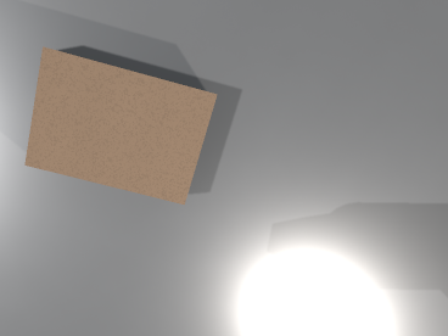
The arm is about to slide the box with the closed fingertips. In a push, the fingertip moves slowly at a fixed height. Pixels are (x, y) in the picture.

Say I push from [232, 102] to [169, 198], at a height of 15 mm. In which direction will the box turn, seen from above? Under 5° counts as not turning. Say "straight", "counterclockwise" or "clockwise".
clockwise
